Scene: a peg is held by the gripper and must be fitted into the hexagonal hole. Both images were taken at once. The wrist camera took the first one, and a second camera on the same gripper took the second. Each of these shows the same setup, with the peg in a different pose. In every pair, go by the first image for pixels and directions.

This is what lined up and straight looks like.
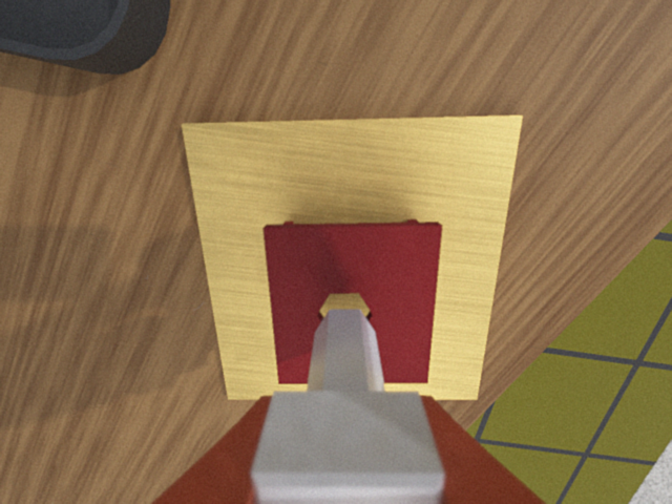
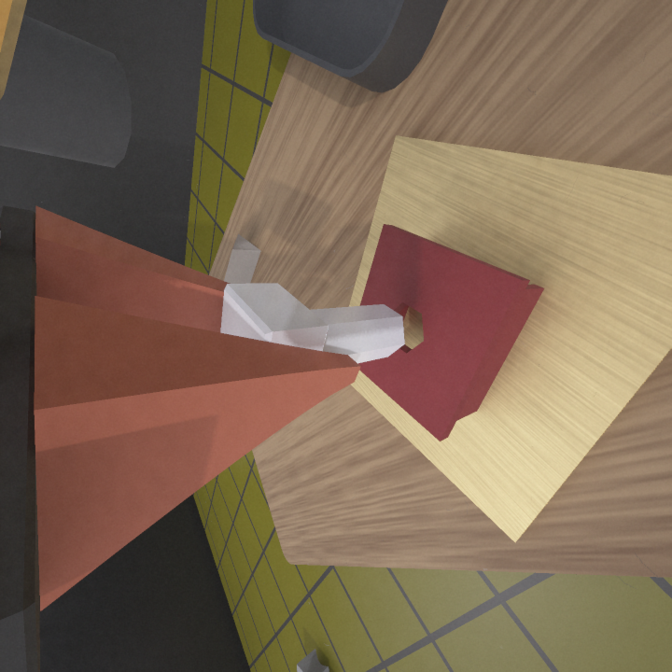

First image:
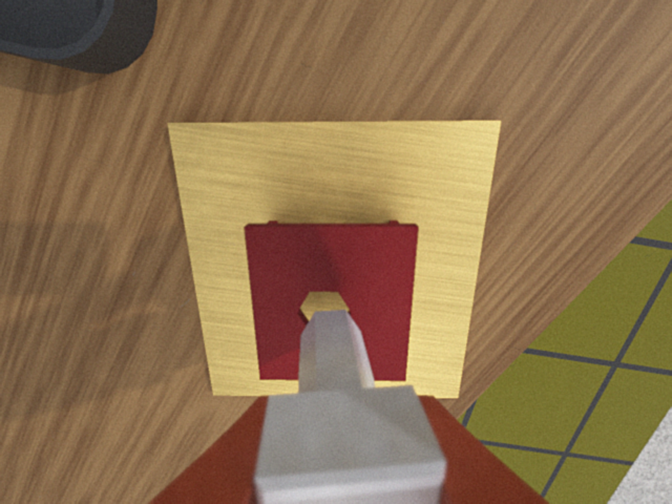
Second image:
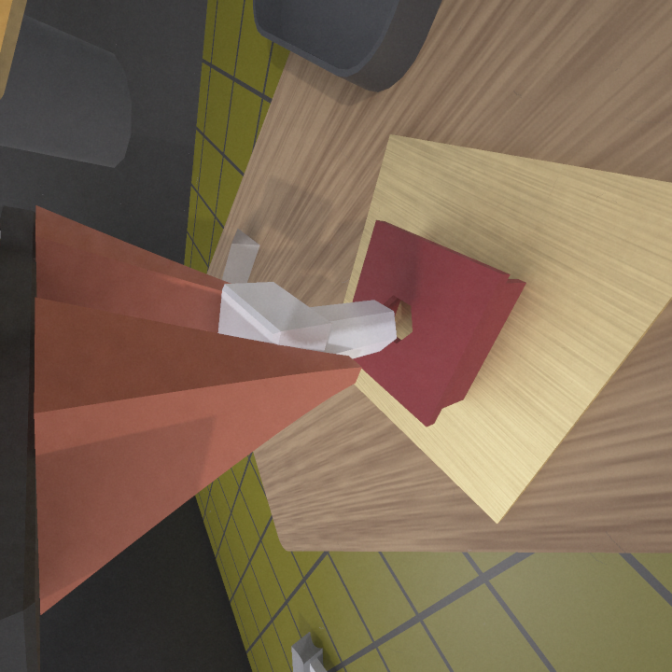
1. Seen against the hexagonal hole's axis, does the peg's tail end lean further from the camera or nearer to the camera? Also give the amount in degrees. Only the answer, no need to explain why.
nearer, 1 deg
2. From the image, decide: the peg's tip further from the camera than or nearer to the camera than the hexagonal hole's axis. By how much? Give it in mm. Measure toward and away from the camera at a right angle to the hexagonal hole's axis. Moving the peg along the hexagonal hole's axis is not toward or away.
nearer, 0.3 mm
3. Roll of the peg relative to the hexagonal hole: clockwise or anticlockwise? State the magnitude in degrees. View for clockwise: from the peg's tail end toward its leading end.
anticlockwise, 1 deg
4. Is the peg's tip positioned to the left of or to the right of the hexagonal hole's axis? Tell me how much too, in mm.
right, 2.5 mm
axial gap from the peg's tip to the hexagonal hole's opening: 11.2 mm

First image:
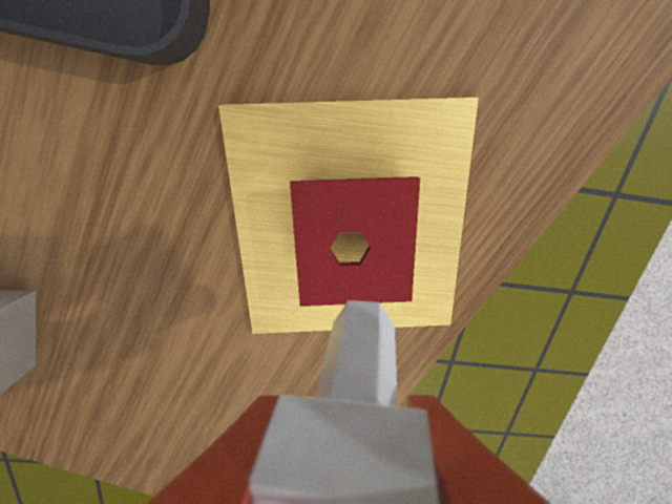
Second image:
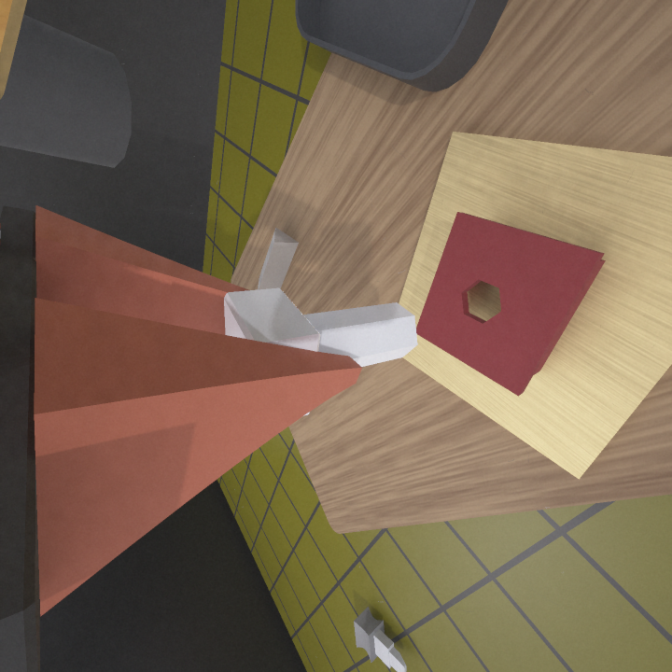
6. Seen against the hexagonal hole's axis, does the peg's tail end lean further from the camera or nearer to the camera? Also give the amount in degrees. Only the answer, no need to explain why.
further, 3 deg
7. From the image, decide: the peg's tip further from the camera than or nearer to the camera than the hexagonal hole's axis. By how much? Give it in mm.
further, 4.1 mm
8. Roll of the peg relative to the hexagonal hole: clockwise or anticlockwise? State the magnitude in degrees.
0 deg
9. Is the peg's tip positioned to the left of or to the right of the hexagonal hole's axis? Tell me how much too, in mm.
left, 0.9 mm
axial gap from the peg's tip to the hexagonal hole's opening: 47.5 mm

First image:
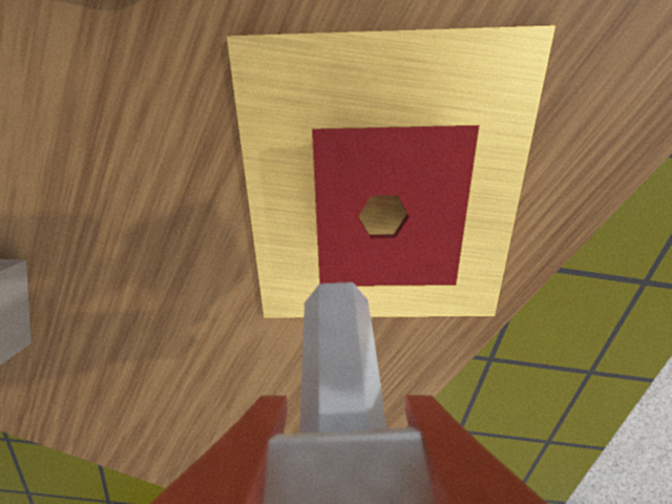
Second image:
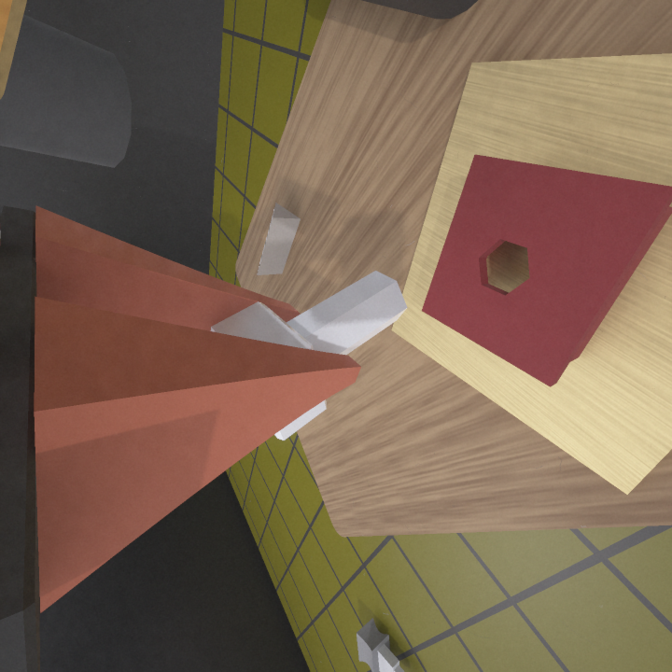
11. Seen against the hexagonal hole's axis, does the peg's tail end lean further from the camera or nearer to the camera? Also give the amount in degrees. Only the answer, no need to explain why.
further, 22 deg
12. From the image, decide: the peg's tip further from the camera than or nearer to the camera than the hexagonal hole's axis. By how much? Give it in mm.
further, 10.9 mm
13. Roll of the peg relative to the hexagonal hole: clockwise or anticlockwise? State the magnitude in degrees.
0 deg
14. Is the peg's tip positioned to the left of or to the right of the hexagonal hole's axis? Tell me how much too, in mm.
left, 17.6 mm
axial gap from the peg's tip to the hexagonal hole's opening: 30.7 mm

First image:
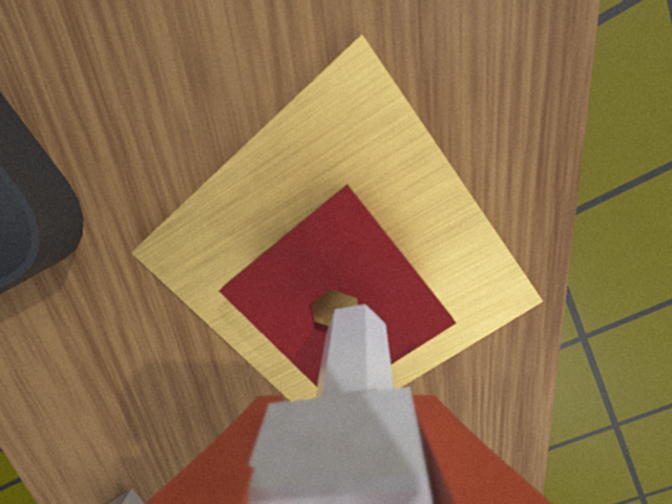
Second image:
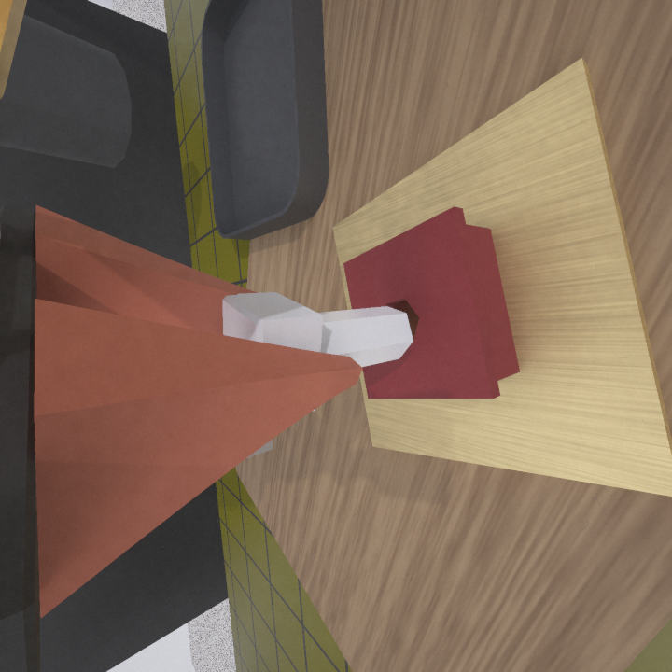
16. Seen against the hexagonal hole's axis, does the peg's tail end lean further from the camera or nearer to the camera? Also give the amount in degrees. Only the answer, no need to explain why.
further, 2 deg
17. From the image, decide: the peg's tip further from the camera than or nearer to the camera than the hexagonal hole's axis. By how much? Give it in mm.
nearer, 0.7 mm
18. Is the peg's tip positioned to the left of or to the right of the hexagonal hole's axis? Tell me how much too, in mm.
right, 6.0 mm
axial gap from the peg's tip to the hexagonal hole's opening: 9.5 mm
